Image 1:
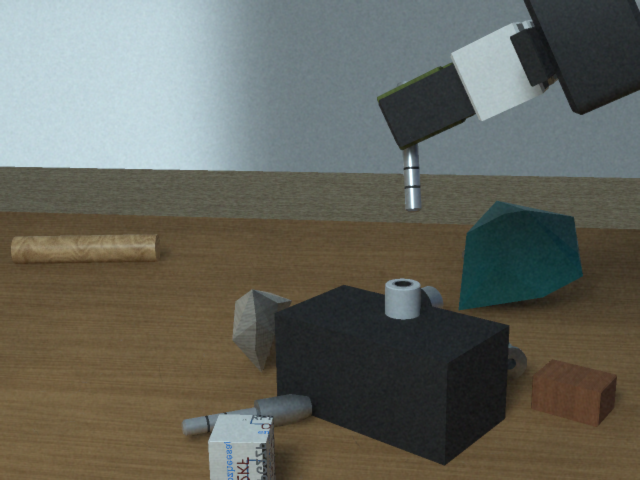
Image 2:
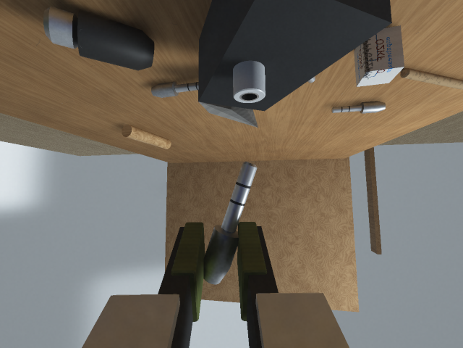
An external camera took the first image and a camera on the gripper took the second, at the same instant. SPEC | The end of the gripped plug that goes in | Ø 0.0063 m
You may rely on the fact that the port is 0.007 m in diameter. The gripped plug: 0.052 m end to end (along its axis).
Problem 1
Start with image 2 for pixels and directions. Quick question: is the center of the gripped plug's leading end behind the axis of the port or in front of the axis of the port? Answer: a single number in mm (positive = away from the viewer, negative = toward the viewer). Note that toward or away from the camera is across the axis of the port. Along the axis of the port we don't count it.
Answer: -4

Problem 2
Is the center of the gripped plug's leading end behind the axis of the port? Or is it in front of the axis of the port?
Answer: In front

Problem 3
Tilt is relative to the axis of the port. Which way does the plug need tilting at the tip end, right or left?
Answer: Left

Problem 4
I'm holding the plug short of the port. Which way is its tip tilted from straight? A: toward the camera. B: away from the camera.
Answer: A

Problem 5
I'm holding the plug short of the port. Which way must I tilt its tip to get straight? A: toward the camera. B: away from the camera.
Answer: B
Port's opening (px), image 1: (402, 283)
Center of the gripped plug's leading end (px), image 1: (413, 211)
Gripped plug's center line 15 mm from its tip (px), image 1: (411, 174)
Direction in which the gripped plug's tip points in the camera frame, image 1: [0.04, 1.00, -0.09]
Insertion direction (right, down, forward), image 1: [0.02, 0.96, 0.27]
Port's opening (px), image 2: (249, 96)
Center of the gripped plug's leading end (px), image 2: (250, 163)
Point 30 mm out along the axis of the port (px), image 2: (250, 163)
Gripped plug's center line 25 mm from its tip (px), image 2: (231, 219)
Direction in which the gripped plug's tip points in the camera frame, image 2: [0.32, -0.95, -0.05]
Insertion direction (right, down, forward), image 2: [-0.01, -0.99, 0.10]
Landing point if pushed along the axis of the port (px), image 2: (249, 92)
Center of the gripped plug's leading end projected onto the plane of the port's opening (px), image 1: (412, 284)

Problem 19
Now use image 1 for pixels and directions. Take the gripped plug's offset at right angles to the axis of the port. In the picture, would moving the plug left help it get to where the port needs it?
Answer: Yes
